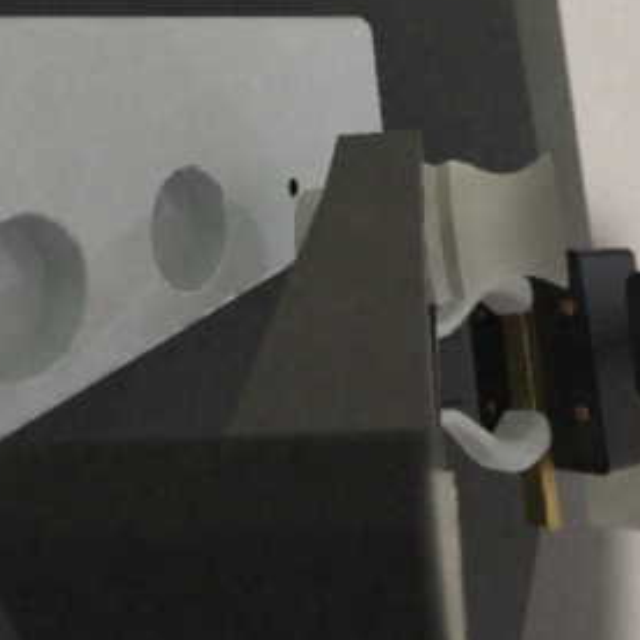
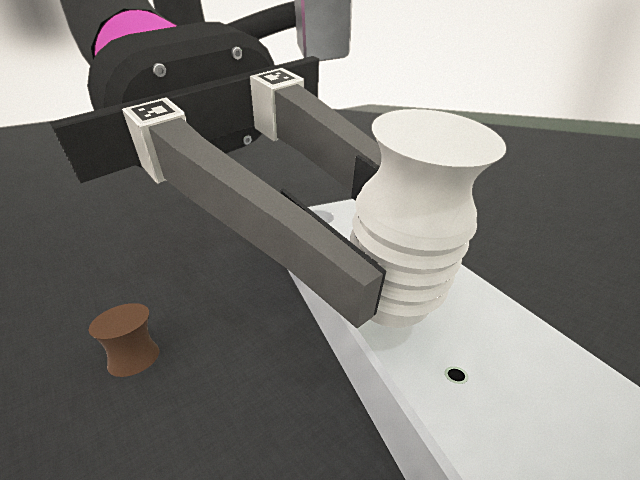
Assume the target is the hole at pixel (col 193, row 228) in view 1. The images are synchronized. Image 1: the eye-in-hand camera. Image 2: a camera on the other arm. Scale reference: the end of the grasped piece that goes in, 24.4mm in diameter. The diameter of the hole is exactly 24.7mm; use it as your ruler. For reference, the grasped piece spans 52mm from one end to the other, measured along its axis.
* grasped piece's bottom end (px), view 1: (308, 246)
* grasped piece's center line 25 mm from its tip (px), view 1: (424, 234)
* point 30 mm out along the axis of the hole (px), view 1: (327, 227)
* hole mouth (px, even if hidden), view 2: (383, 295)
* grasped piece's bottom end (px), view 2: (390, 296)
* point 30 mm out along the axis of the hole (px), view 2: (386, 222)
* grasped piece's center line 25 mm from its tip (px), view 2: (408, 233)
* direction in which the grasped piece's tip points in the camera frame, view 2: [-0.06, 0.76, 0.65]
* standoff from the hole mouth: 14.7 mm
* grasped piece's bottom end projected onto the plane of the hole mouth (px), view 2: (388, 334)
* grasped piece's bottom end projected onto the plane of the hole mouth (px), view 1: (250, 246)

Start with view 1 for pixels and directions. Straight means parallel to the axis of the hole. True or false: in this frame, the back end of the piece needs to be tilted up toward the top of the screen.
False

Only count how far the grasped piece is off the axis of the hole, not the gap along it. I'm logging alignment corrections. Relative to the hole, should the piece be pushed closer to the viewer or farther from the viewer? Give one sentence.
It should be pushed closer to the viewer.

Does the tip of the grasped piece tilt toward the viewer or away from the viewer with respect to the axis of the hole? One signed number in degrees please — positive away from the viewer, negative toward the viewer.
-14.4

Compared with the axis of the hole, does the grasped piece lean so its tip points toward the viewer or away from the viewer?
toward

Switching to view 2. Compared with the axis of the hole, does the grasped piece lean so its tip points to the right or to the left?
left
